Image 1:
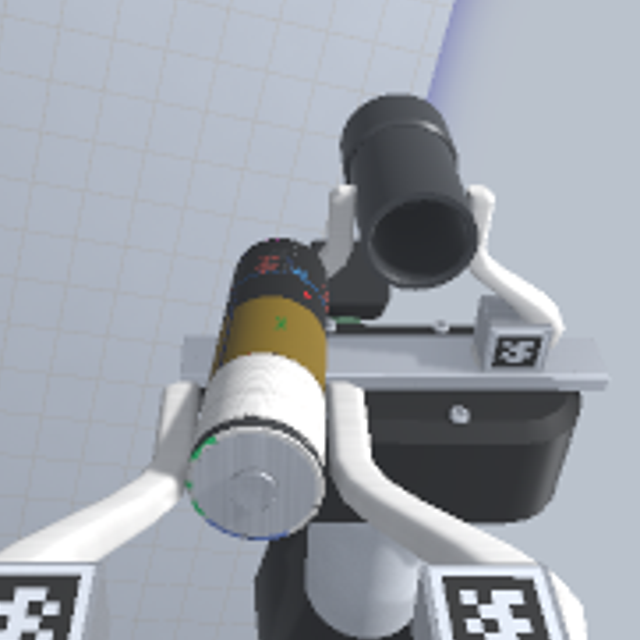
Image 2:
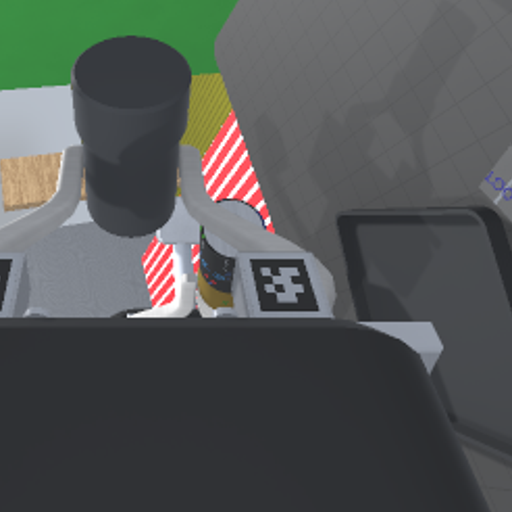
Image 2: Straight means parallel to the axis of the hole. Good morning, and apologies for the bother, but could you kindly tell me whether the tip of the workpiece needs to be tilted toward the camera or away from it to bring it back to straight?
Away
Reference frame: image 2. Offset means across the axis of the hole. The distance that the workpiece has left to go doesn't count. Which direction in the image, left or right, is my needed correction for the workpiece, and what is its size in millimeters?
Left, 32.5 mm
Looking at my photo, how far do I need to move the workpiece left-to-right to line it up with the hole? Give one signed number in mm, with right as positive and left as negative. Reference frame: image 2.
-32.5 mm
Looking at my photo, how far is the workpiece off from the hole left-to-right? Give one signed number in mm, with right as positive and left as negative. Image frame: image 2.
+32.5 mm
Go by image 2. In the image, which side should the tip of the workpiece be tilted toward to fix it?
Right
